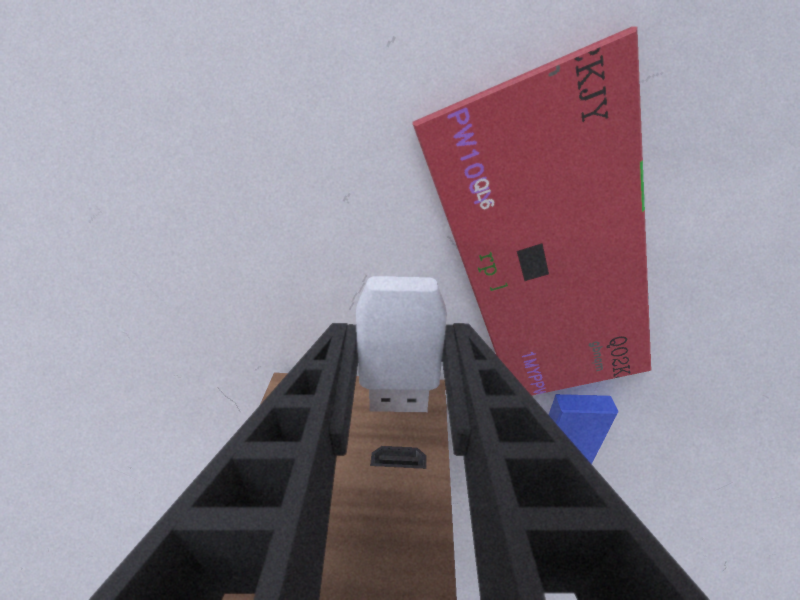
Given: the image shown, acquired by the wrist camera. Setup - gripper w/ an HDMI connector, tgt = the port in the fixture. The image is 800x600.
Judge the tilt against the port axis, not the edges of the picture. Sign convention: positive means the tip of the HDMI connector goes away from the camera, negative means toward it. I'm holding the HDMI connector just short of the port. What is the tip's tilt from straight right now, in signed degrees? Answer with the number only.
-4
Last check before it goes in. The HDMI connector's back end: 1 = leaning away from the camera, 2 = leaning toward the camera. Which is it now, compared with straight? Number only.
1
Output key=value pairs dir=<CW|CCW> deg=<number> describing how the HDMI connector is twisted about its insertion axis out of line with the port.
dir=CCW deg=3
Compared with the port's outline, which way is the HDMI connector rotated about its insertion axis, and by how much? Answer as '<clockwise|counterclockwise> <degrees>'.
counterclockwise 3
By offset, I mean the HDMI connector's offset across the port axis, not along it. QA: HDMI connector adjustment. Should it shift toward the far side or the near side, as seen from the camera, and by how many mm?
Far side, 0.9 mm
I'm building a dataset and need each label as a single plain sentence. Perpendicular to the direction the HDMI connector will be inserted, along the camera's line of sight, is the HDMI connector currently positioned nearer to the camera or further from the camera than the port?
It is positioned nearer to the camera.
